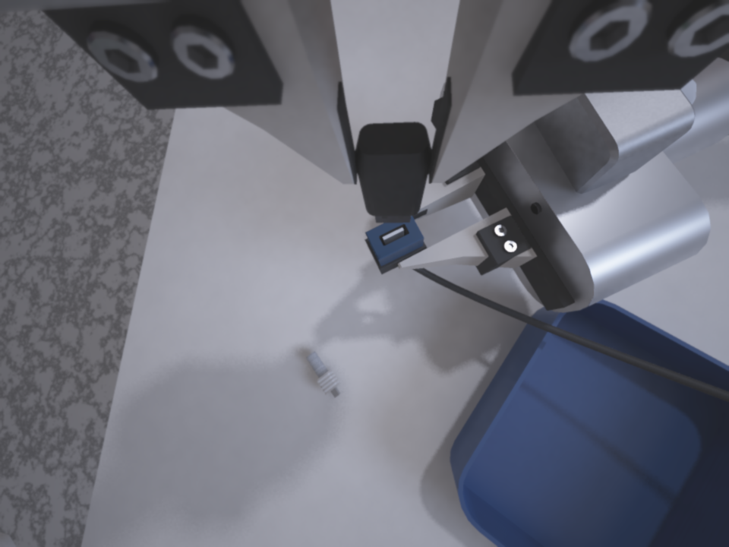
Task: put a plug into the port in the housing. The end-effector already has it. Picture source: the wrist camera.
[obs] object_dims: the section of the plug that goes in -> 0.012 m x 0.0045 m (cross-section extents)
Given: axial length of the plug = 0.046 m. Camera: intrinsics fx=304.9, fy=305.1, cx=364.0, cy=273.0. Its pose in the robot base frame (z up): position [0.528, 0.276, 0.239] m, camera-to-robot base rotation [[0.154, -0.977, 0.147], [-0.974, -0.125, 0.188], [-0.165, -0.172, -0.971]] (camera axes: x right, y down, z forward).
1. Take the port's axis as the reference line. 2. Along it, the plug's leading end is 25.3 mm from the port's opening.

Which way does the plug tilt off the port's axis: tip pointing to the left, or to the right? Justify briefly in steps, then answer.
Tip at (392, 216)
30 mm back along its center line: (392, 176)
If it were straight, that would be at (387, 174)
The difference has a component of 5.2 px to the right
At about 3.93 px/mm, that's 5.2 / 3.93 = 1.3 mm
Its tail end leans asin(1.3 / 30) = 2° that way, so its tip points to the left
Final answer: Left
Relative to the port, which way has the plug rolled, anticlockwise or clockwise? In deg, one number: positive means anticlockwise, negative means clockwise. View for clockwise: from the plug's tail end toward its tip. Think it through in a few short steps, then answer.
Across its tip, its midline runs from (375, 217) to (410, 216)
Matched to the port, that would run from (377, 224) to (408, 209)
So it's rolled about 27° clockwise
Final answer: -27
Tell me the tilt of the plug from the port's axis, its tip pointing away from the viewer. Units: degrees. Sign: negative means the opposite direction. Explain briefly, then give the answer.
Tip at (392, 216)
30 mm back along its center line: (392, 176)
If it were straight, that would be at (387, 174)
The difference has a component of 2.4 px toward the viewer
At about 3.58 px/mm, that's 2.4 / 3.58 = 0.7 mm
Its tail end leans asin(0.7 / 30) = 1° that way, so its tip points away from the viewer
Final answer: 1
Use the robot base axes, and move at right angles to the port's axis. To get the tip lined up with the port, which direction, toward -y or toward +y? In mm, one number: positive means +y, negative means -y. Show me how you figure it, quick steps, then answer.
Move to the right ≈ -0.5 mm, along [0.27, -0.96, -0.03]
Move away from the viewer ≈ 1.6 mm, along [0.96, 0.27, -0.01]
y: -0.5 × -0.96 + 1.6 × 0.27 = 0.9 mm
Final answer: 0.9
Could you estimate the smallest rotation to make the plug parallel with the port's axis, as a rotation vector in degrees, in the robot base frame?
[-3, 1, 0]
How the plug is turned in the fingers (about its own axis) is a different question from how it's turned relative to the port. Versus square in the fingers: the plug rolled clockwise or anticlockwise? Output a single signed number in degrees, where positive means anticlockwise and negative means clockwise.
0
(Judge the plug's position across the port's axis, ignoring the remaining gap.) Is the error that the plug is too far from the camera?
No
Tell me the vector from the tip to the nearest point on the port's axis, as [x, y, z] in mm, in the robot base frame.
[1.4, 0.9, 0.0]
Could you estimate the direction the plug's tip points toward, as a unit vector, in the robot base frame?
[0.00, 0.07, -1.00]
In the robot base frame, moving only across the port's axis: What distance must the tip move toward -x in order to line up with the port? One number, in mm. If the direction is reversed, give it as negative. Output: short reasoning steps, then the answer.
Move to the right ≈ -0.5 mm, along [0.27, -0.96, -0.03]
Move away from the viewer ≈ 1.6 mm, along [0.96, 0.27, -0.01]
x: -0.5 × 0.27 + 1.6 × 0.96 = 1.4 mm
Final answer: -1.4
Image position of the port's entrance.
(394, 234)
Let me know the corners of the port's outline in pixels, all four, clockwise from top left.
(378, 236), (404, 223), (409, 233), (383, 246)
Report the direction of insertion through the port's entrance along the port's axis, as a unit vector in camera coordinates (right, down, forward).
[0.14, 0.18, 0.97]
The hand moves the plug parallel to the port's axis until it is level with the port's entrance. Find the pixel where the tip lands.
(395, 238)
